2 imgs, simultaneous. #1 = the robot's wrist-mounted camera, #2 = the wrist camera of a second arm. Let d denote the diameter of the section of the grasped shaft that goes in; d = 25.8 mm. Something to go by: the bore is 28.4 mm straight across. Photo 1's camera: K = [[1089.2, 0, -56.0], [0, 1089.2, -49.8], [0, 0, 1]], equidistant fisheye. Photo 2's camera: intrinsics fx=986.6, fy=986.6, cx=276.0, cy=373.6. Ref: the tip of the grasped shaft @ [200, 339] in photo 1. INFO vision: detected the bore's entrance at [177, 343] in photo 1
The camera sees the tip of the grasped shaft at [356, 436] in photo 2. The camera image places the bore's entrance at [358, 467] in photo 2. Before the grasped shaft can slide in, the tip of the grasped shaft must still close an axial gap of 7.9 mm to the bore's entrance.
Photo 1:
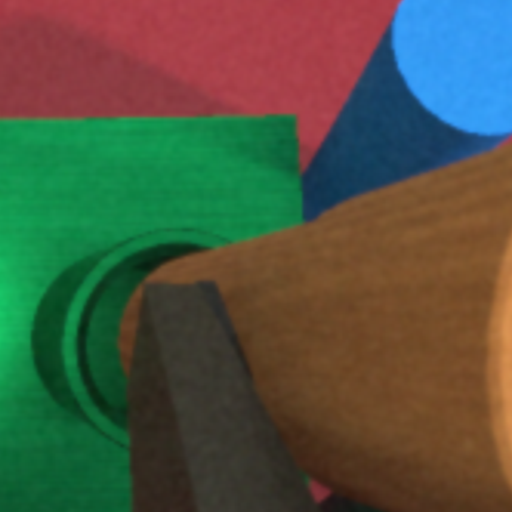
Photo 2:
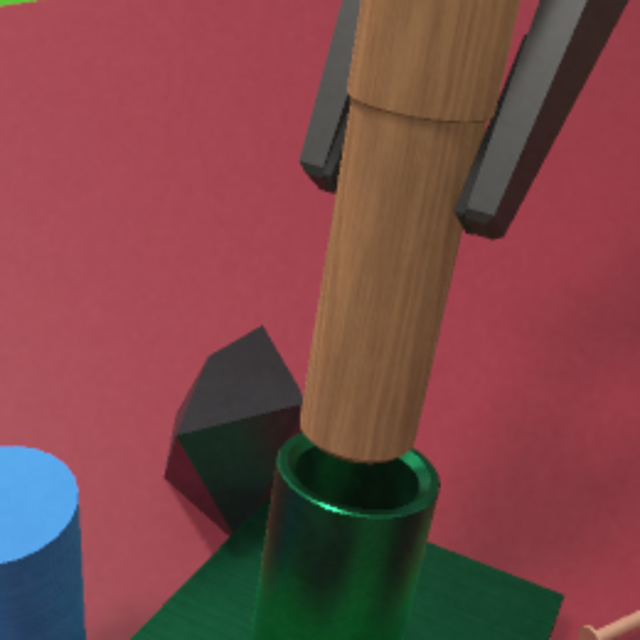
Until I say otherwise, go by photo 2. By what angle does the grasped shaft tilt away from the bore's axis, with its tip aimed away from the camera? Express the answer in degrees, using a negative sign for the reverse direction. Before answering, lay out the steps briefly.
Tip at [356, 436]
50 mm back along its center line: [397, 221]
If it were straight, that would be at [397, 221]
The difference has a component of 0.0 px toward the camera
At about 1.53 px/mm, that's 0.0 / 1.53 = 0.0 mm
Its tail end leans asin(0.0 / 50) = 0° that way
Answer: 0

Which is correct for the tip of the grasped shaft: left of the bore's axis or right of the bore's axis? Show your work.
Tip at [356, 436], bore at [358, 467]
Gap along the axis ≈ 7.9 mm
Pushed straight in, it lands at [350, 466]
Its miss has a component of 8.7 px left
Scale that way ≈ 4.46 px/mm
Offset = 8.7 / 4.46 = 2.0 mm
Answer: left

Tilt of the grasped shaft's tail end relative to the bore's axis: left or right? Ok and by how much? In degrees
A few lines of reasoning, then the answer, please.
Tip at [356, 436]
50 mm back along its center line: [397, 221]
If it were straight, that would be at [397, 221]
The difference has a component of 0.0 px right
At about 5.06 px/mm, that's 0.0 / 5.06 = 0.0 mm
Its tail end leans asin(0.0 / 50) = 0° that way
Answer: 0 degrees
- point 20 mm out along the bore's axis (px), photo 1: [209, 345]
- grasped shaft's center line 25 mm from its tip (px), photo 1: [247, 341]
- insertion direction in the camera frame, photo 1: [-0.01, 0.33, 0.94]
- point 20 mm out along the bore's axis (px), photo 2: [374, 389]
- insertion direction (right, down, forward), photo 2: [-0.13, 0.88, 0.46]
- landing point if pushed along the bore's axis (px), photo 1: [188, 338]

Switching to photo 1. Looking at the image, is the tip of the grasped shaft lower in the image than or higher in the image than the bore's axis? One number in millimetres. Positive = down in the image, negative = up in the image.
-0.7

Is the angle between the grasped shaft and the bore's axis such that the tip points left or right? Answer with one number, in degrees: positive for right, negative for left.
0

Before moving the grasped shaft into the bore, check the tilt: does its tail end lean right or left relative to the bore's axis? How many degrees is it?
0 degrees
